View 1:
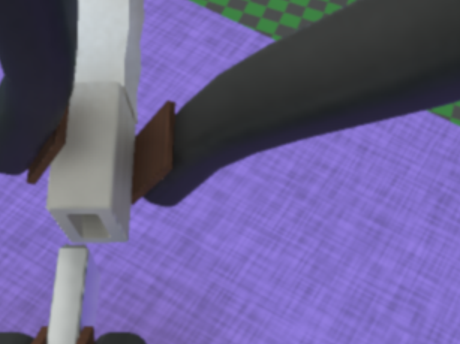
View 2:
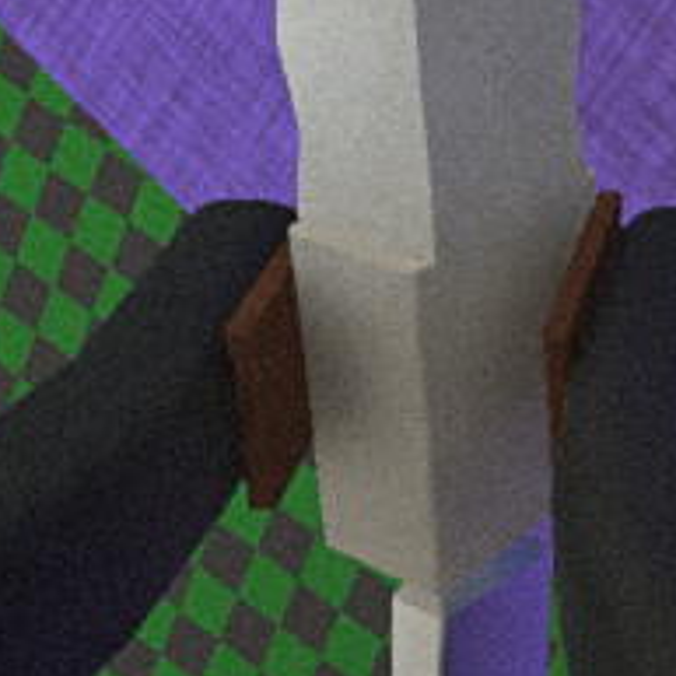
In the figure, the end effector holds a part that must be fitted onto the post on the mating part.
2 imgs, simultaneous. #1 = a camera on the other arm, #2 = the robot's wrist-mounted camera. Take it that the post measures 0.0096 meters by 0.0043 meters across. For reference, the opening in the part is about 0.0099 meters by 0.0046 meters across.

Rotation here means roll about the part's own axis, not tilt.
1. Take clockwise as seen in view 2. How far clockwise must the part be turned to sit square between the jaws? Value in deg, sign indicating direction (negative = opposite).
-31
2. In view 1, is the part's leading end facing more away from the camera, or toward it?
Toward
